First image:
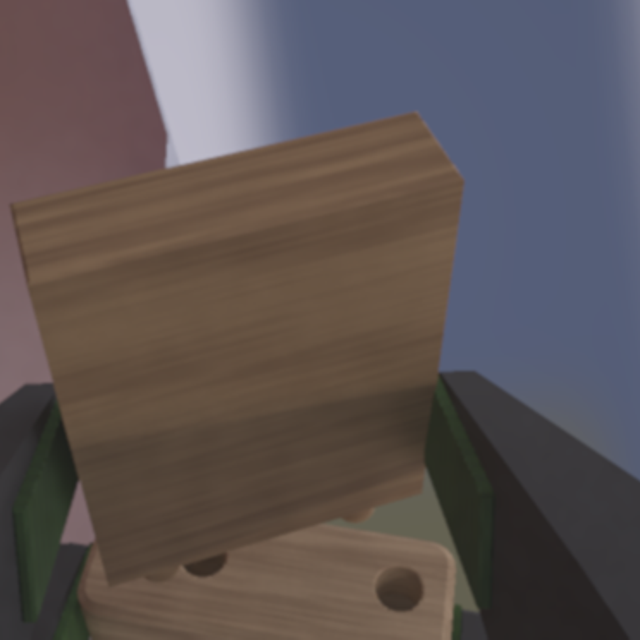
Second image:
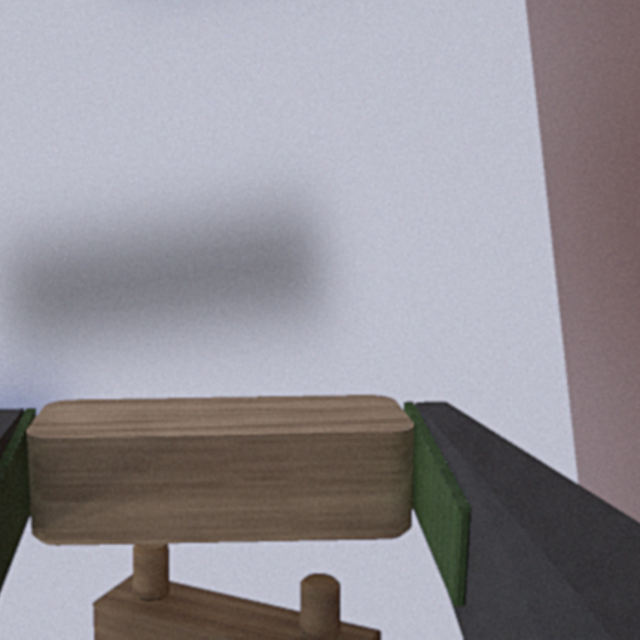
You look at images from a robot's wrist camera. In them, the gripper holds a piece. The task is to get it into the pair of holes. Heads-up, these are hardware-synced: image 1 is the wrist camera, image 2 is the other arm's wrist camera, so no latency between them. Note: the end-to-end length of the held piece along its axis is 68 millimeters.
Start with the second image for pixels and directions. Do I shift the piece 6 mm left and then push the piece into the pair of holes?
No. Twist the piece 29 degrees clockwise, as seen from its back end. Then make that move, and guide it straight in.
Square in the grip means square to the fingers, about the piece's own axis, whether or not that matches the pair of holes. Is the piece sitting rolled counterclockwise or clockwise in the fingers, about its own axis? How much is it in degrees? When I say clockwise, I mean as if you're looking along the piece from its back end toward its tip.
counterclockwise, 16 degrees
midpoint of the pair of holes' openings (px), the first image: (299, 571)
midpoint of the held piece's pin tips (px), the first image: (258, 535)
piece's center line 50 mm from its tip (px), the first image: (244, 305)
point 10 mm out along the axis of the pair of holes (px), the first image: (299, 536)
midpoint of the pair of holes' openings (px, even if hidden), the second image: (191, 515)
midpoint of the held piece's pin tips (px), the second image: (231, 560)
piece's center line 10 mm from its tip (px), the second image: (232, 622)
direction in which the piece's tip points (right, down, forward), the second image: [-0.01, -0.99, -0.13]
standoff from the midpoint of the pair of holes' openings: 7 mm
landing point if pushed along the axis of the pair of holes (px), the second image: (230, 513)
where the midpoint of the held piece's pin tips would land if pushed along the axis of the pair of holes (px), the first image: (260, 561)
